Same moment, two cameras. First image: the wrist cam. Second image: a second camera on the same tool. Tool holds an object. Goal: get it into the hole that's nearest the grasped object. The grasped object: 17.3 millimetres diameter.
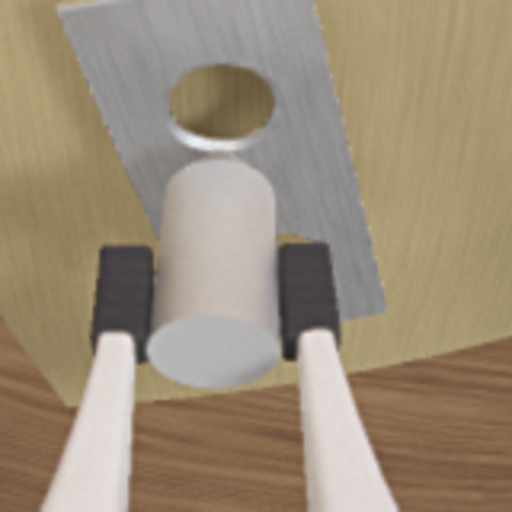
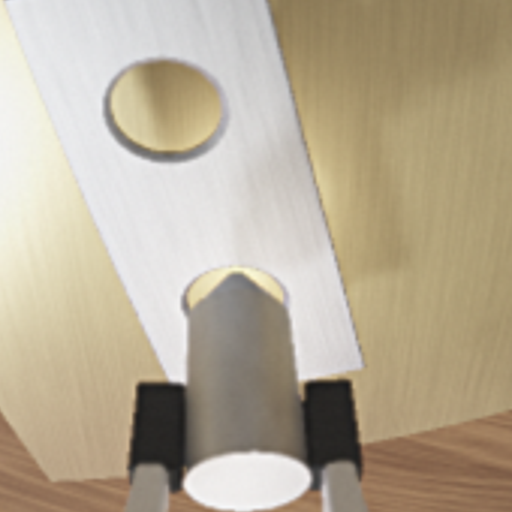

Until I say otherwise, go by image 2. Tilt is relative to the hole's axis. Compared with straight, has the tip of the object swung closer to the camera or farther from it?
closer
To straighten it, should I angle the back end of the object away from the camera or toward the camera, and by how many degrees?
Toward the camera, 4 degrees
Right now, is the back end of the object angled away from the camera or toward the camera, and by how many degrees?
Away from the camera, 4 degrees
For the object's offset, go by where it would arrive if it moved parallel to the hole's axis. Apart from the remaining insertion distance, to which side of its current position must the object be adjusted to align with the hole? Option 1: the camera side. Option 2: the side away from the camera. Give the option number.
2
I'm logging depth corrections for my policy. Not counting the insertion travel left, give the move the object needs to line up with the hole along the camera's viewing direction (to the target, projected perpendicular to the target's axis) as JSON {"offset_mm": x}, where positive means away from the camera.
{"offset_mm": 9.1}
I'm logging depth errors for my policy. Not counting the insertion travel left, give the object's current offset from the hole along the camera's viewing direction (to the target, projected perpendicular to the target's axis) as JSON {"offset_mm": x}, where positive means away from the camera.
{"offset_mm": -9.1}
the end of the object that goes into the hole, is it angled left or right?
left
